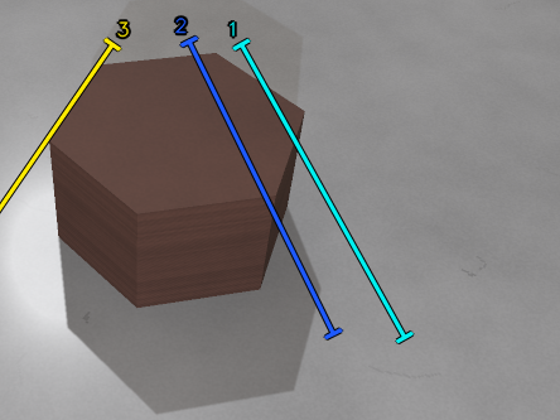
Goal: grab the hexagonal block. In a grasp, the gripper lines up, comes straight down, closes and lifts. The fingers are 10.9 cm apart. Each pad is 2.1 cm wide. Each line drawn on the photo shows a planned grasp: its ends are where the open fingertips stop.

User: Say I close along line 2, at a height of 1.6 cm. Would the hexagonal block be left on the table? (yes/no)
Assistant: no
